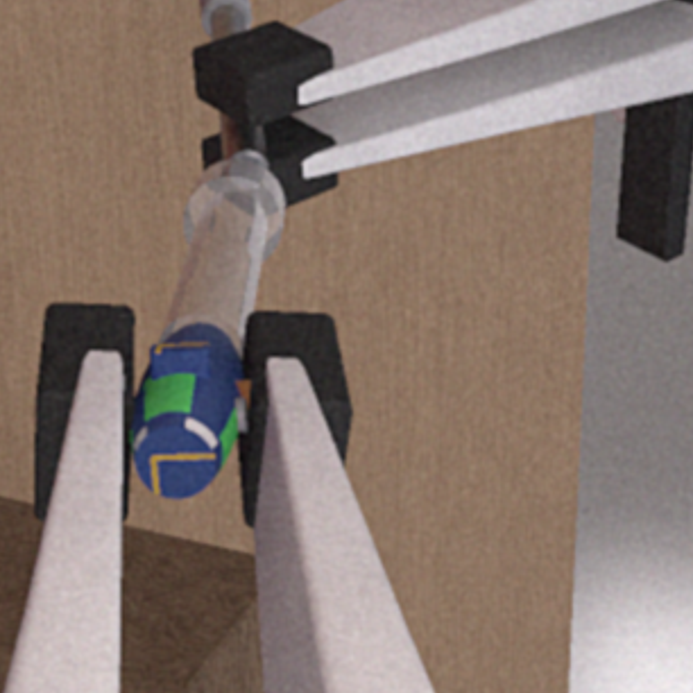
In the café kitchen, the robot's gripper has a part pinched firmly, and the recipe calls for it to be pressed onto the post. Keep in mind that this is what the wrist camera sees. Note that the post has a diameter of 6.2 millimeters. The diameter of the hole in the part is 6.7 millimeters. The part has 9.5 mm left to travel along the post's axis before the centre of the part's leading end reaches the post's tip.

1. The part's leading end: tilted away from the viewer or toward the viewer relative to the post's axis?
Away

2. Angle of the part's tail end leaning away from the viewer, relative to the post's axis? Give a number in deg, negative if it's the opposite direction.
-13

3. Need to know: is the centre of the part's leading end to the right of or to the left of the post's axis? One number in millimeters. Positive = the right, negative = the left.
-1.9

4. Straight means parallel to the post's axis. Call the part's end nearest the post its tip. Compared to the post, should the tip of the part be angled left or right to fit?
Left.

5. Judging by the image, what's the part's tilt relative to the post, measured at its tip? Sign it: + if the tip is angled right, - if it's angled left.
6°
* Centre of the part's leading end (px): (237,205)
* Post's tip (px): (246,172)
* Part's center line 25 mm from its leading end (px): (222,266)
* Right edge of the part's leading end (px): (284,200)
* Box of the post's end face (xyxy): [229, 156, 264, 188]
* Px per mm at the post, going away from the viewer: 6.3
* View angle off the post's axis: 28°
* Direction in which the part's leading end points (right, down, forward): [0.09, -0.34, 0.93]
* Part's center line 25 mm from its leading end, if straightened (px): (248,305)
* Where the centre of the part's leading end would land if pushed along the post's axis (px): (233,172)
